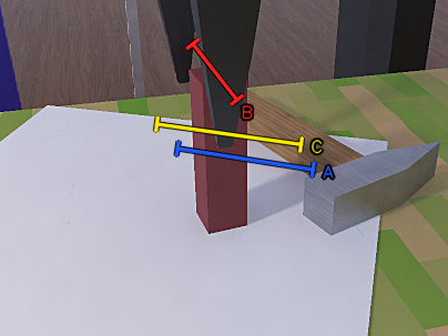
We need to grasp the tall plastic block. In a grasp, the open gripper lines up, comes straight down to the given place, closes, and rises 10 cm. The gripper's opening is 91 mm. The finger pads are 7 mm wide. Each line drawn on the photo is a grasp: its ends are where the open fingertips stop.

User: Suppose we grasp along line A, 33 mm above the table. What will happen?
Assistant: A finger catches its edge, and pushes it aside.
